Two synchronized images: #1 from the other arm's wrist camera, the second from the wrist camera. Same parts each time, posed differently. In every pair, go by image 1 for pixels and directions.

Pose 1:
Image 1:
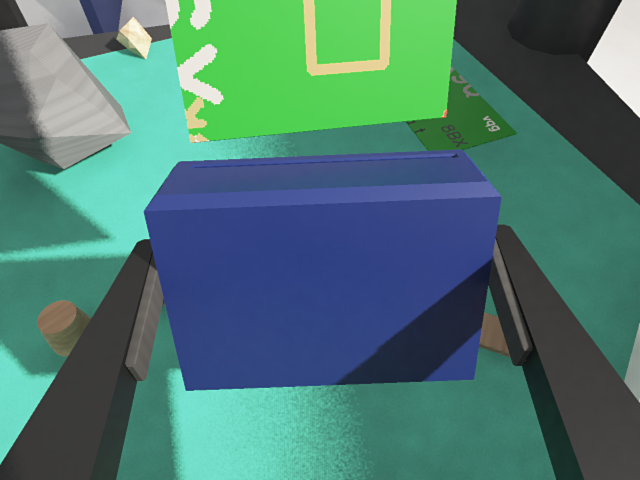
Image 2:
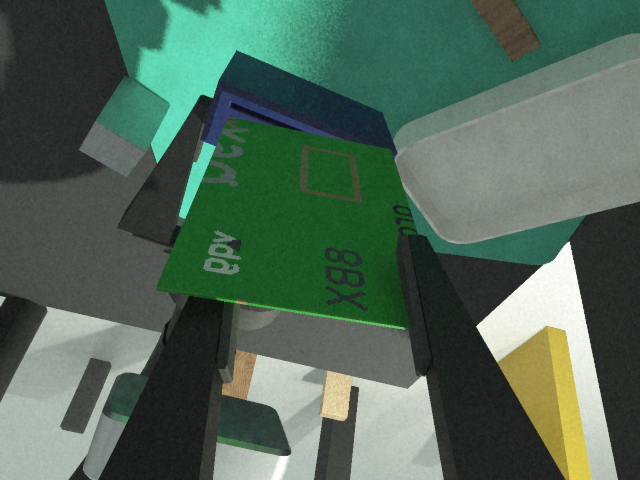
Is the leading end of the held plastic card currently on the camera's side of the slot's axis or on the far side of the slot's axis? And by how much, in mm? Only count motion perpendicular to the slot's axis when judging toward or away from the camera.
3 mm to the far side
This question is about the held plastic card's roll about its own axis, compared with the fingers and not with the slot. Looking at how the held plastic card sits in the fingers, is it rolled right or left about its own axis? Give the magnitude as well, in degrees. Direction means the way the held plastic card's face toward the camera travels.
14° left
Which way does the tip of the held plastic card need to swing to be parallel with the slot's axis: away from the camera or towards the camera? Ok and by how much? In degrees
1° towards
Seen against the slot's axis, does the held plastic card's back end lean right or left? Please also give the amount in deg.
0°
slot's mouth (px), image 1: (324, 160)
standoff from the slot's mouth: 6 mm

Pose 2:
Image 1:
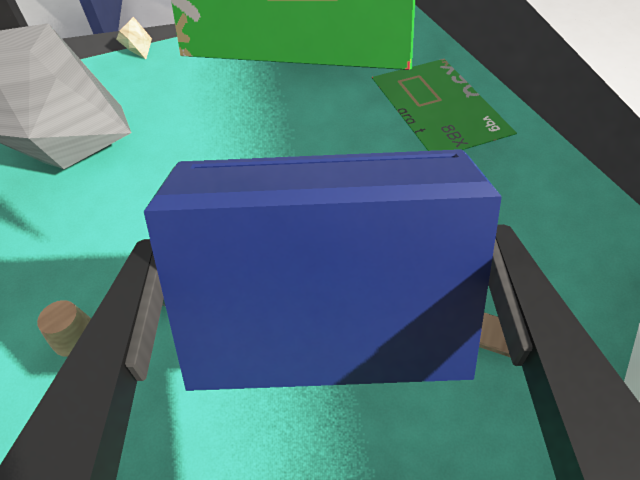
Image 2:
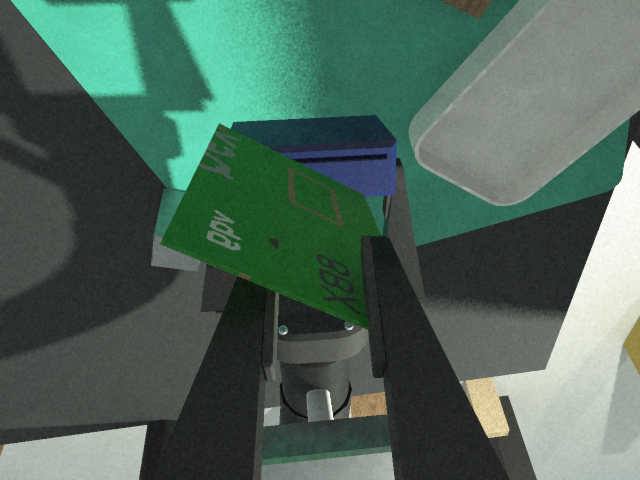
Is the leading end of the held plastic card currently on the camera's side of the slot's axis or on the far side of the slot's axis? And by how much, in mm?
6 mm to the far side
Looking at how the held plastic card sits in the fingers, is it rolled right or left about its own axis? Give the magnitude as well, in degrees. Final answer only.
30° left
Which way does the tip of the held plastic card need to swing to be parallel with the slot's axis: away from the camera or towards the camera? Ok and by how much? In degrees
0°
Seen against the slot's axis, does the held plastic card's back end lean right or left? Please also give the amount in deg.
0°
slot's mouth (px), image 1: (324, 160)
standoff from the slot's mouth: 19 mm

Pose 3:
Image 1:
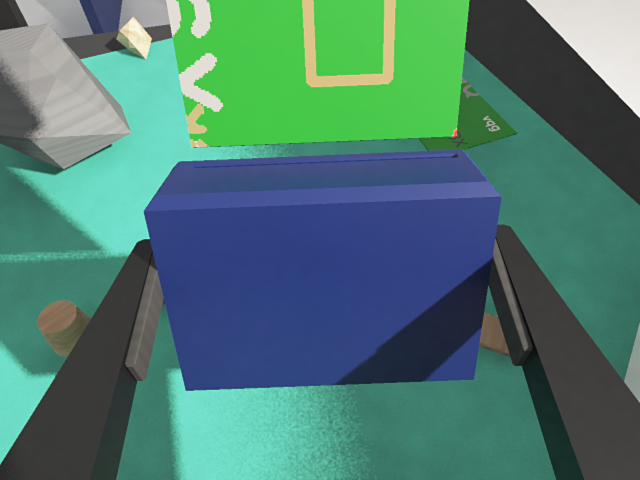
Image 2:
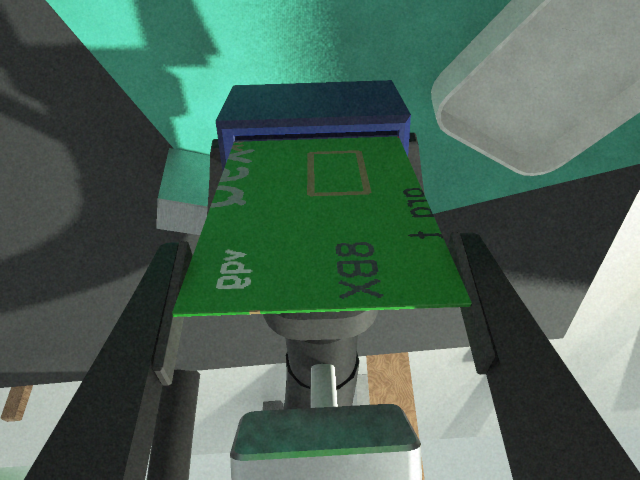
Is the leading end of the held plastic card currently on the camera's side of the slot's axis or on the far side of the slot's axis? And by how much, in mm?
0 mm
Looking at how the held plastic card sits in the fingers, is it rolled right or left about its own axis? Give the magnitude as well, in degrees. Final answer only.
0°
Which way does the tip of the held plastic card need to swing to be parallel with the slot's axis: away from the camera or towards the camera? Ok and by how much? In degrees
0°
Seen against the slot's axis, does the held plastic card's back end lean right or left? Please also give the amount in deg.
0°
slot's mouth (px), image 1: (324, 160)
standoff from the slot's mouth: 4 mm

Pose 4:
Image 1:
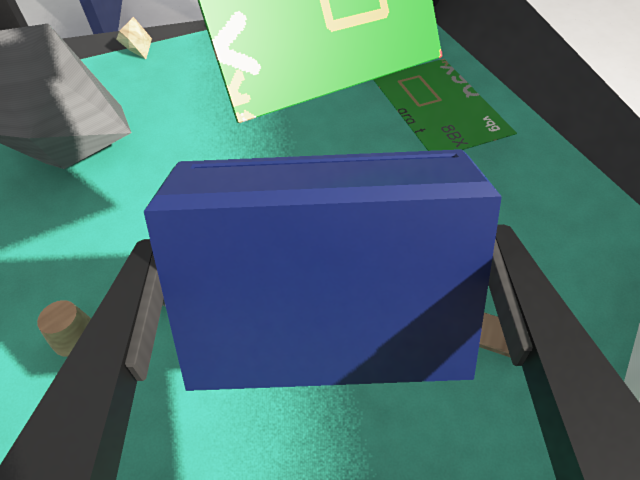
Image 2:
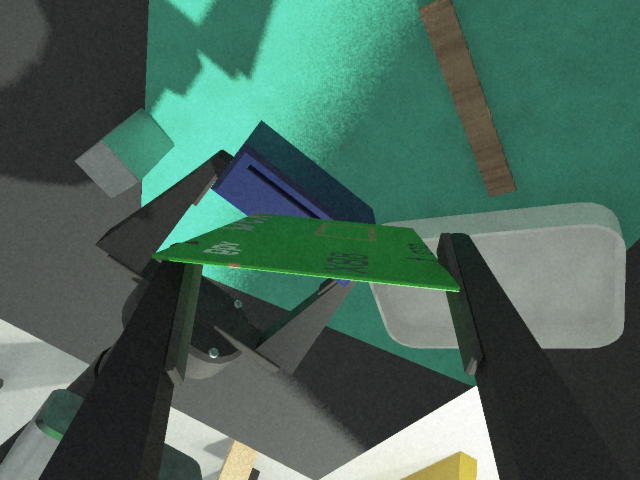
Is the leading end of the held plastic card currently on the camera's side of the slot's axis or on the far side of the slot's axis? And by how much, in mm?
7 mm to the far side
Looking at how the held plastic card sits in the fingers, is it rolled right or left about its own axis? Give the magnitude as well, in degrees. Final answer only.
7° left
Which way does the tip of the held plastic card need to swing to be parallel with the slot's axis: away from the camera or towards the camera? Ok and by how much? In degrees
9° away
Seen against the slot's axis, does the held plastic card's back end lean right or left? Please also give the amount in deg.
13° left
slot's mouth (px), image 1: (324, 160)
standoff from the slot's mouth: 13 mm
